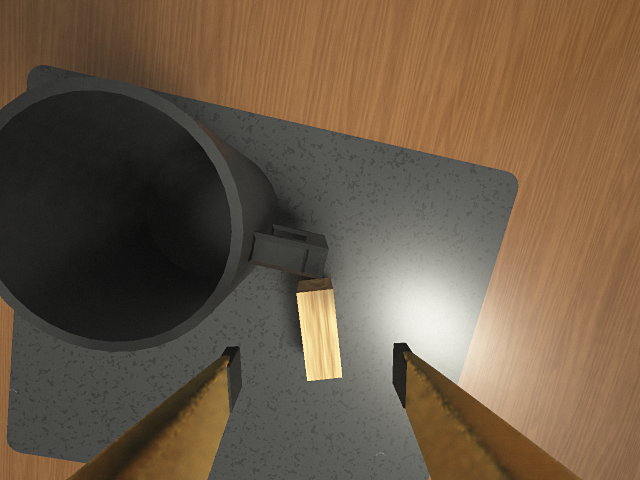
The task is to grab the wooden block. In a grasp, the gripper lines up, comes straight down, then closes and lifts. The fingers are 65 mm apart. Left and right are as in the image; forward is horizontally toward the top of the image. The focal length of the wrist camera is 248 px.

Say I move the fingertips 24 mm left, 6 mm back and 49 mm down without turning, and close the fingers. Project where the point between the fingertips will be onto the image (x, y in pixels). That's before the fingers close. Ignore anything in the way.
[277, 325]

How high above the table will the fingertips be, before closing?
8 mm

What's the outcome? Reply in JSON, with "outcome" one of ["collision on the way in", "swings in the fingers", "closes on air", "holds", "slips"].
{"outcome": "collision on the way in"}
